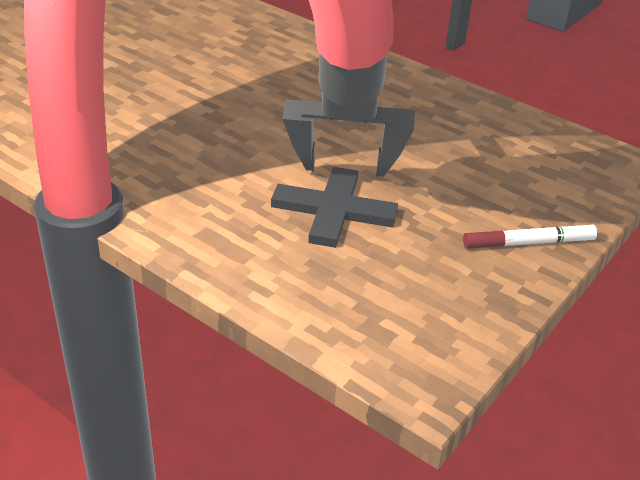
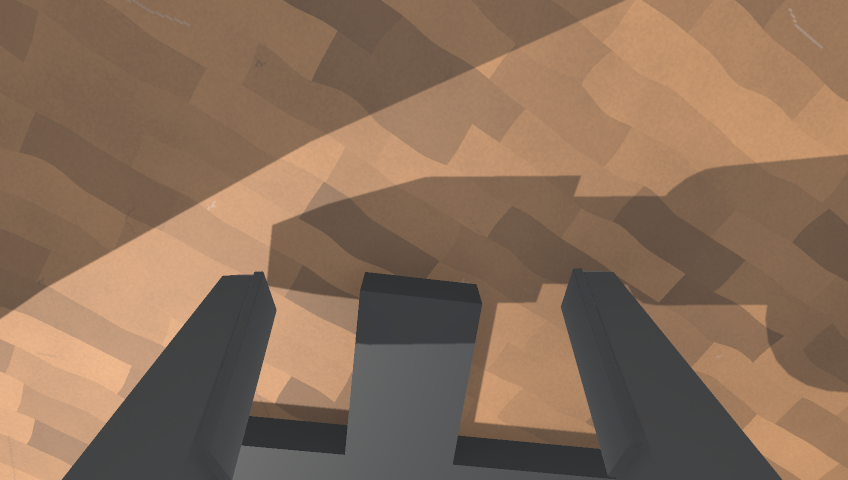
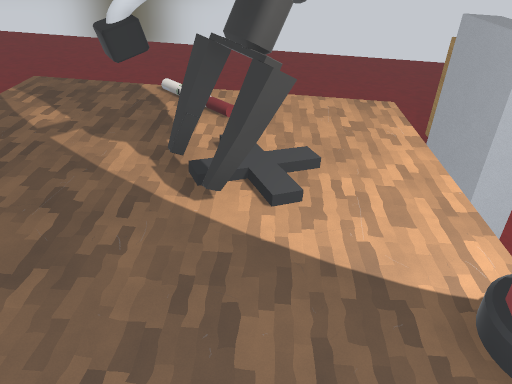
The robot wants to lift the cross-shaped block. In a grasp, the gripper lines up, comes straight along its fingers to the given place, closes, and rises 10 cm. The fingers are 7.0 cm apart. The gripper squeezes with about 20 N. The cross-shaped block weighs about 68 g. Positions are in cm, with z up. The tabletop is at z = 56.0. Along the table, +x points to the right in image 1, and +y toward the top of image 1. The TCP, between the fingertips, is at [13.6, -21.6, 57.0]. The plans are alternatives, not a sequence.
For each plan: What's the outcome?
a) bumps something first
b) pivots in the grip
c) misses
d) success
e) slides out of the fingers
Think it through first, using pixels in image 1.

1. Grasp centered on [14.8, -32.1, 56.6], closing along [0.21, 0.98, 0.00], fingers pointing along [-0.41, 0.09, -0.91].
Open fingertips: [352, 251] and [364, 210]
Their height above the table: 0.6 cm
Way in: a finger hits the cross-shaped block at [373, 207].
Answer: a

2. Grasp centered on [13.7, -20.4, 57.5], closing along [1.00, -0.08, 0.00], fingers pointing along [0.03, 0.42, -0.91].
Open fingertips: [315, 156] and [377, 161]
Their height above the table: 1.5 cm
Way in: clear.
Between the pads: nothing. They close 0.5 cm to the side of it.
Answer: c

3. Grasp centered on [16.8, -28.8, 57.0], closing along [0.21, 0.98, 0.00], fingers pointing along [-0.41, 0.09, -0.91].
Open fingertips: [371, 228] and [382, 189]
Their height above the table: 1.0 cm
Way in: clear.
The fingers overlap it by 0.4 cm from their tips.
Width at the pads: 2.8 cm
Once gripped, the pads press on it head-on.
Weight: about 68 g
Center of mass: [334, 205]
The pads can hold that.
Answer: d

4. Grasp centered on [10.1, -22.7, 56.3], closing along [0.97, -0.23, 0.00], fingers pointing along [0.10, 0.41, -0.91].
Open fingertips: [283, 173] and [344, 183]
Their height above the table: 0.3 cm
Way in: a finger hits the cross-shaped block at [344, 184].
Answer: a

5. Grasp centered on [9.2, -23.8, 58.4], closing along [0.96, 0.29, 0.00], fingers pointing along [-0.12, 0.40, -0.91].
Open fingertips: [275, 172] and [337, 164]
Their height above the table: 2.4 cm
Way in: clear.
Between the pads: nothing. They close 1.1 cm short of it.
Answer: c
